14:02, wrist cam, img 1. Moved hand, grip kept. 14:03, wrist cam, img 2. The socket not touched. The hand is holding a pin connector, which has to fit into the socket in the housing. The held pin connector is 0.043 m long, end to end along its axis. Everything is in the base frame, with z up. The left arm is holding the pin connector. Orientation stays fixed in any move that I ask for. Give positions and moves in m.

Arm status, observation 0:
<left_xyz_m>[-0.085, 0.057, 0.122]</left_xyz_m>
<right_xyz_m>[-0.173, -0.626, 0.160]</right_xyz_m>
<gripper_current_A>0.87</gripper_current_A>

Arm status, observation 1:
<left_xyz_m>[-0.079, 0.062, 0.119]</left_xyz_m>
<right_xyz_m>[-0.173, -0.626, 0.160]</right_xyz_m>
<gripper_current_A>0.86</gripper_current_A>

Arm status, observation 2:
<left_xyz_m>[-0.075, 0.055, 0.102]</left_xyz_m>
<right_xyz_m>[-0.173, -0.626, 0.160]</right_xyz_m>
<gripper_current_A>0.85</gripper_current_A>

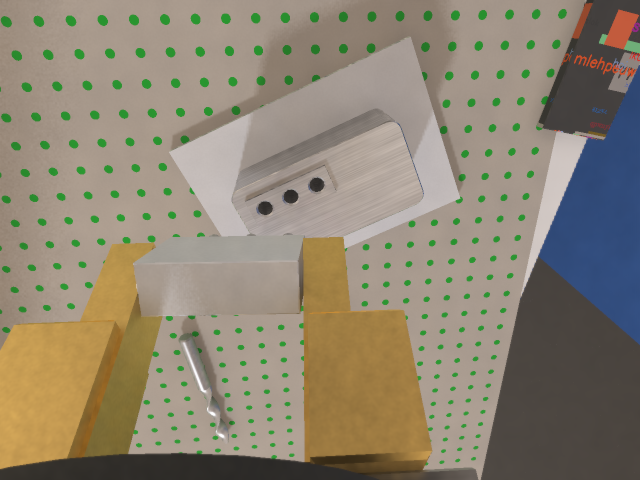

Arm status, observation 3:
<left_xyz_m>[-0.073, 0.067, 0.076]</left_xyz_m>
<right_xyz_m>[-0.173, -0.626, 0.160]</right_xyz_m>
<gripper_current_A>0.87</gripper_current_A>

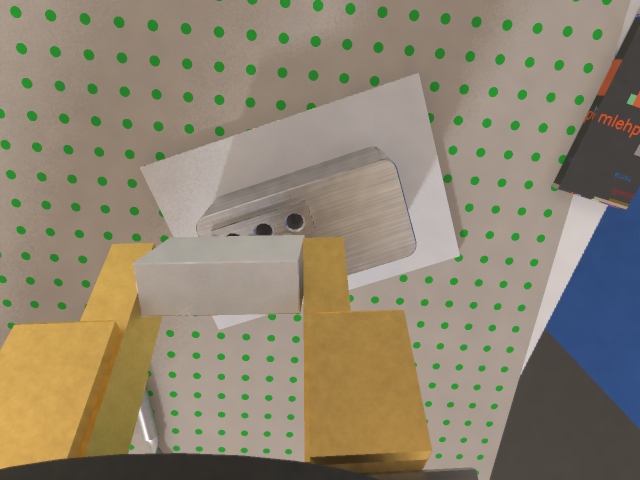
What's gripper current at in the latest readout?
0.87 A
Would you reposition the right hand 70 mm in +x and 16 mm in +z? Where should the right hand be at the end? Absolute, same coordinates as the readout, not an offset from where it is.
[-0.103, -0.626, 0.176]
